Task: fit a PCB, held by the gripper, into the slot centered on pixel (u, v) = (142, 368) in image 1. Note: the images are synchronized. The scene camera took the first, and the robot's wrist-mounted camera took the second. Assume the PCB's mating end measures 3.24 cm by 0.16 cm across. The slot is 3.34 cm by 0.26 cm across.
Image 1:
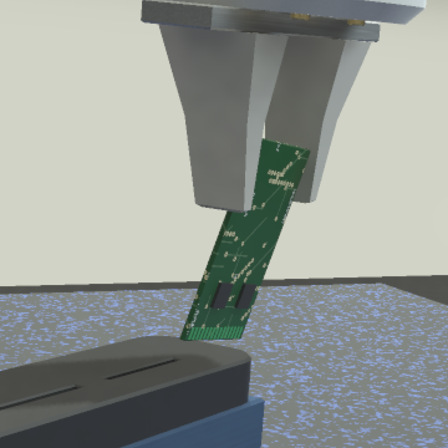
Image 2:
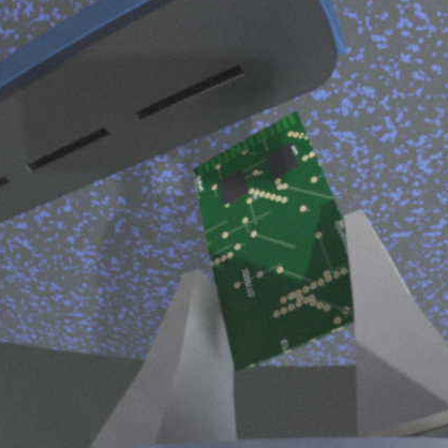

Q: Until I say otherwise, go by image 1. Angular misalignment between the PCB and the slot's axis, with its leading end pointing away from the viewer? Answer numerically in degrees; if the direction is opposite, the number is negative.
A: 0

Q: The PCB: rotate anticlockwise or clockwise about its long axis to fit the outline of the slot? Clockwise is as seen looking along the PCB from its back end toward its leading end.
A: clockwise

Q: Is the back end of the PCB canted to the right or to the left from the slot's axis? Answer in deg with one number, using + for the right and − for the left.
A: +16

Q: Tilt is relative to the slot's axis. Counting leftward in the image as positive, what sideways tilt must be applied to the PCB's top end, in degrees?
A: 16°

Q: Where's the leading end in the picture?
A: (211, 339)

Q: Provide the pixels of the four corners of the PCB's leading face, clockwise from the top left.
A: (179, 338), (236, 337), (240, 339), (184, 341)

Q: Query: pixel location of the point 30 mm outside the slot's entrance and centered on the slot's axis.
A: (150, 262)

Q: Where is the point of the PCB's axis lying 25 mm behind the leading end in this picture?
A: (242, 256)

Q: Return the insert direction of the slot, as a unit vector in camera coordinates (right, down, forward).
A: [-0.10, 0.99, 0.12]

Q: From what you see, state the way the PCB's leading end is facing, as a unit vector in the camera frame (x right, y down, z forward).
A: [-0.36, 0.93, 0.07]

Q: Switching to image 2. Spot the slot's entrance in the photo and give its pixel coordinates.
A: (186, 94)

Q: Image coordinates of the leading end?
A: (244, 141)

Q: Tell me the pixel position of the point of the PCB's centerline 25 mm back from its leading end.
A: (266, 214)

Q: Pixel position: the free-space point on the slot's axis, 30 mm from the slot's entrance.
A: (170, 165)

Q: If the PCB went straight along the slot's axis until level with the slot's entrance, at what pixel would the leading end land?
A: (245, 121)

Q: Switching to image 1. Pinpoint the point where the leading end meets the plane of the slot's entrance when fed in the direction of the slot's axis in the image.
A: (208, 371)
